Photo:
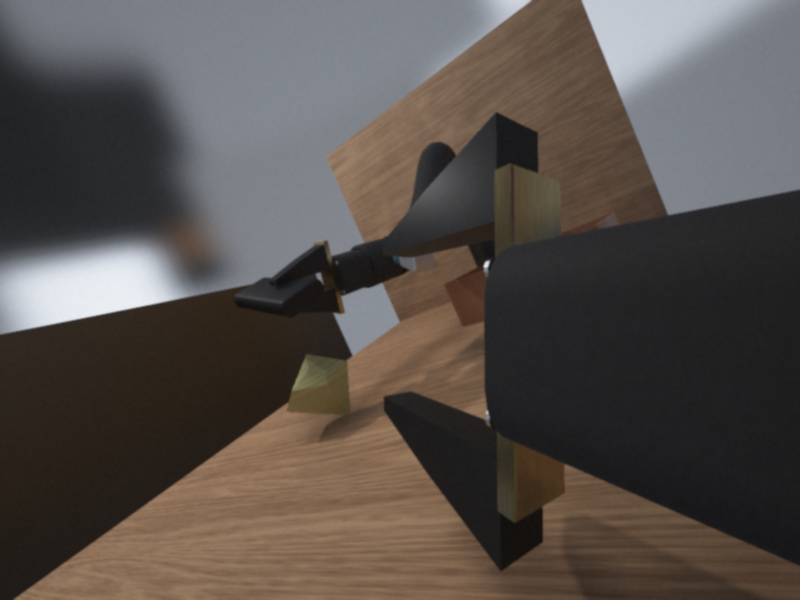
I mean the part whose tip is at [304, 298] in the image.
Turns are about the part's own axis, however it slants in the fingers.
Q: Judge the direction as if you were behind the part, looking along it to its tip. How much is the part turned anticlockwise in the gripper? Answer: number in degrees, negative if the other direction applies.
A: -15.6
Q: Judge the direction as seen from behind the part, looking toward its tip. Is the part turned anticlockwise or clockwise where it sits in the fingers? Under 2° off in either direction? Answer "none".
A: Clockwise
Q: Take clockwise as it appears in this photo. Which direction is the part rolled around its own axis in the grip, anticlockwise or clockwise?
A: Anticlockwise
